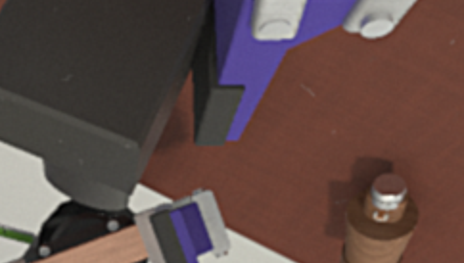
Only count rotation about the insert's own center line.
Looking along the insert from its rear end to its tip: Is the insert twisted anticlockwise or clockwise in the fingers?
clockwise
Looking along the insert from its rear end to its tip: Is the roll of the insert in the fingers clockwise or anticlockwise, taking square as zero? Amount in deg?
clockwise, 24°
